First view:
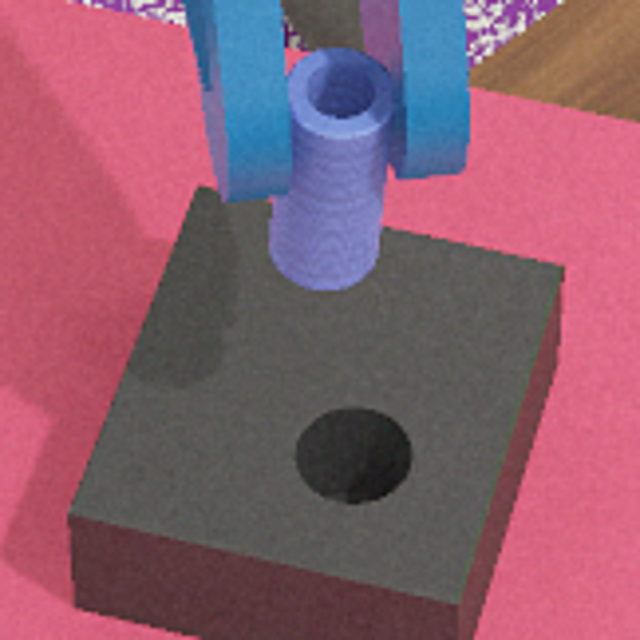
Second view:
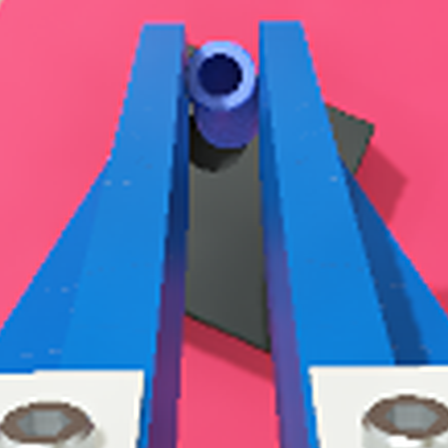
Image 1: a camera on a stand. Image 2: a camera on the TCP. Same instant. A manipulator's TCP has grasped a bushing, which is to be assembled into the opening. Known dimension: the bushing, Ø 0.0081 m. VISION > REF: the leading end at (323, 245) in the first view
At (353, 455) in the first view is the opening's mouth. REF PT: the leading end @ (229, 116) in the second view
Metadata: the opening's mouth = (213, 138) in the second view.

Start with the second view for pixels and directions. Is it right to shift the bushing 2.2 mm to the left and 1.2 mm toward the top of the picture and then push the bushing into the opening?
Not yet. Tilt the bushing's upper end 3 deg to the right and 4 deg toward the bottom of the picture, pivoting on its leading end. Then make that move, and push it straight in.
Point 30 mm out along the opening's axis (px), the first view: (355, 211)
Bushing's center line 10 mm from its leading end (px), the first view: (332, 165)
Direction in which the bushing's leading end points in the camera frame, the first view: [-0.09, 0.66, 0.75]
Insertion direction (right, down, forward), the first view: [-0.03, 0.70, 0.71]
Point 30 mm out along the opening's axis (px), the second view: (211, 98)
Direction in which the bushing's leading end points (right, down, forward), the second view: [0.05, 0.32, 0.95]
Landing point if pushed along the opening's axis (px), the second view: (229, 147)
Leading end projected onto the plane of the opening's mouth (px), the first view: (323, 446)
